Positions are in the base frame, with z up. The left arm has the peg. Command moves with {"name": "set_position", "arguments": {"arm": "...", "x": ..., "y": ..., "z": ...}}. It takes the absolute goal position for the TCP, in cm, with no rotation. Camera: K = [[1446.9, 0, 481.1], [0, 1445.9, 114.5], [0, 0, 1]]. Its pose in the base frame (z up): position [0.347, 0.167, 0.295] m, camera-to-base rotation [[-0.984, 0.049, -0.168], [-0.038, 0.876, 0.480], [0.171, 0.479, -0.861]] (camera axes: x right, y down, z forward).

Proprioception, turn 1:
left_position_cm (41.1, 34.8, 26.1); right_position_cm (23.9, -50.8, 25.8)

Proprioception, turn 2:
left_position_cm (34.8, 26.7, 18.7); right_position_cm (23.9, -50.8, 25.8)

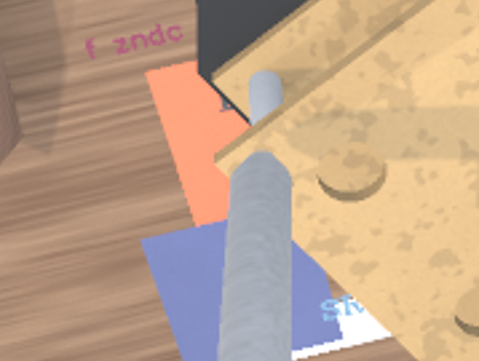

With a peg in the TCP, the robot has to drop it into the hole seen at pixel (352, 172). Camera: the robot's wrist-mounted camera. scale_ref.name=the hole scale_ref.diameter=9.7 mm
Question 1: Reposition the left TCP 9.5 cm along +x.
{"name": "set_position", "arguments": {"arm": "left", "x": 44.3, "y": 26.7, "z": 18.7}}
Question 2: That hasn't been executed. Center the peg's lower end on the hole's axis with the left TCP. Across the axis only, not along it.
{"name": "set_position", "arguments": {"arm": "left", "x": 33.6, "y": 27.3, "z": 18.7}}
